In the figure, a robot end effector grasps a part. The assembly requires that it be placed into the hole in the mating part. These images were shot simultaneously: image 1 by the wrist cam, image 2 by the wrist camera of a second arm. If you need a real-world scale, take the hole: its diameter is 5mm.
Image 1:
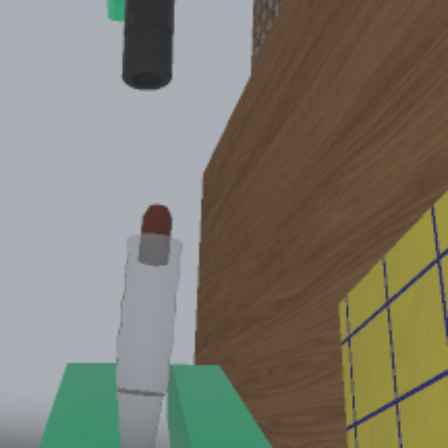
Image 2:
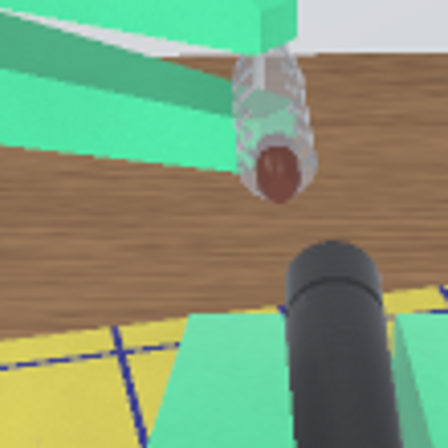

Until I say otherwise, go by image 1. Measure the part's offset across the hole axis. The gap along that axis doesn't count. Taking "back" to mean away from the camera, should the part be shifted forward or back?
back
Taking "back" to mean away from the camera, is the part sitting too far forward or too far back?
too far forward
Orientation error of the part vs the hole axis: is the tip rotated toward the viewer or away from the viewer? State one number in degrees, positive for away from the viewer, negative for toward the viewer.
4
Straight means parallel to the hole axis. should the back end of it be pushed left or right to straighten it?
right
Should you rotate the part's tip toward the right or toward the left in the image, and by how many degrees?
Toward the left, 4°
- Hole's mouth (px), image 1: (146, 80)
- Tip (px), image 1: (158, 208)
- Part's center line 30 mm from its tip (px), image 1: (138, 403)
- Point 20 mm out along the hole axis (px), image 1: (142, 199)
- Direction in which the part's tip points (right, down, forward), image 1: [0.11, -0.98, 0.17]
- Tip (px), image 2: (280, 191)
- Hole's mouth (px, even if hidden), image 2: (332, 280)
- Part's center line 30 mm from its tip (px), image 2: (265, 68)
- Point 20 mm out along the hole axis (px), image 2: (325, 182)
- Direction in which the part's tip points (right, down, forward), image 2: [0.03, 0.52, -0.85]
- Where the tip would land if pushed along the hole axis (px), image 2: (280, 302)
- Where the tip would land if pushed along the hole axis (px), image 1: (163, 67)
